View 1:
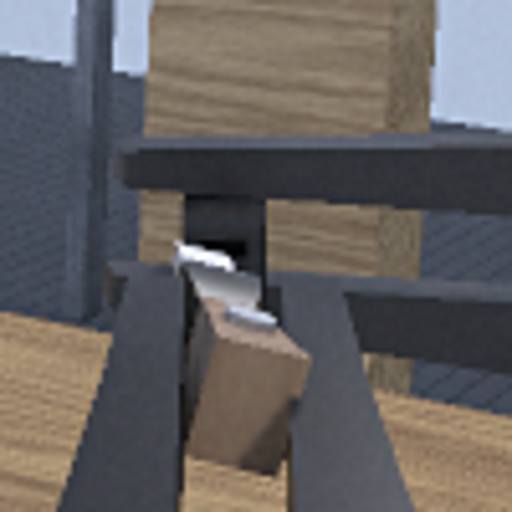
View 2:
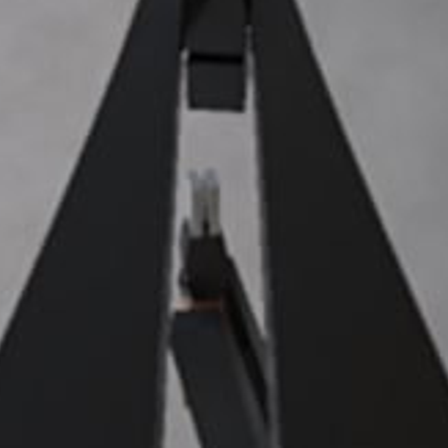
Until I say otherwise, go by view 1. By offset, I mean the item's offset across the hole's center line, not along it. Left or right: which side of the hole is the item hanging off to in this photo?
left

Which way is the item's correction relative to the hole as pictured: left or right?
Right

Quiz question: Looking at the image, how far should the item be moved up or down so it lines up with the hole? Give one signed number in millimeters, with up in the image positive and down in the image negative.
-2.6 mm

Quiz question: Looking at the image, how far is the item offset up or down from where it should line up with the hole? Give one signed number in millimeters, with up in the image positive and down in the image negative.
+2.6 mm

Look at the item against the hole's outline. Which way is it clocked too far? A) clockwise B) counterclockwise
A

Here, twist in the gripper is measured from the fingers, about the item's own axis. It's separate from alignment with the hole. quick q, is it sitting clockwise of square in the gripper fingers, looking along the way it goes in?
yes

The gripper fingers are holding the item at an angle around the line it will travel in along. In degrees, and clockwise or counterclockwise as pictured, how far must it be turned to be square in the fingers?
16 degrees, counterclockwise

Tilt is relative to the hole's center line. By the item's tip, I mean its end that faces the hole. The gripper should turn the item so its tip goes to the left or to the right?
So the tip goes to the right.

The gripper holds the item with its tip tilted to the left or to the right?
The tip is tilted to the left.
